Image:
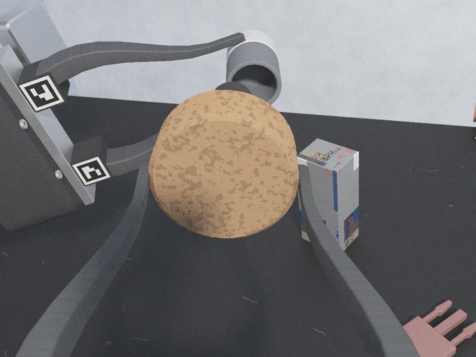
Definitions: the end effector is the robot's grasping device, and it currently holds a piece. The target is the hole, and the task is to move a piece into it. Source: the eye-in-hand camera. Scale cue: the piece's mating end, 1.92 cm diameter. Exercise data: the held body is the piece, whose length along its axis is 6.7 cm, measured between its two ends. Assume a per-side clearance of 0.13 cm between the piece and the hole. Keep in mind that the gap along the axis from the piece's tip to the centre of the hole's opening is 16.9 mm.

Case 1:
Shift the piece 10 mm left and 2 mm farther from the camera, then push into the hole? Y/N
No. That move goes the wrong way. Swing the piece's rear end 2° right and 6° farther from the camera, pivoting on its tip. Move the piece 10 mm right and 2 mm farther from the camera. Then guide it straight in.
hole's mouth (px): (253, 86)
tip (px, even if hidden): (232, 101)
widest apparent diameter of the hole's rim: 46 px
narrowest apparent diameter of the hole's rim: 41 px
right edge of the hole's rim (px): (276, 86)
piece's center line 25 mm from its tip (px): (229, 126)
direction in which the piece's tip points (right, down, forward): [0.04, -0.55, 0.84]
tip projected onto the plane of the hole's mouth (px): (232, 82)
